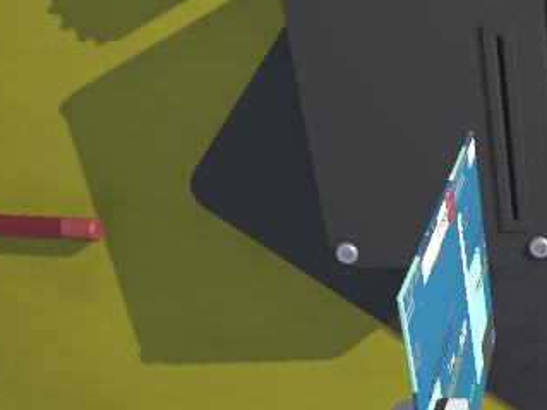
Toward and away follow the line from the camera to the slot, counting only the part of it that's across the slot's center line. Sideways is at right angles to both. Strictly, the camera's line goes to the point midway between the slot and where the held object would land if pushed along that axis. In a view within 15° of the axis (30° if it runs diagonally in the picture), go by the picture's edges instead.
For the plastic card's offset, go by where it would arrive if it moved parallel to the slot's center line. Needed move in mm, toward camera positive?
9.0 mm
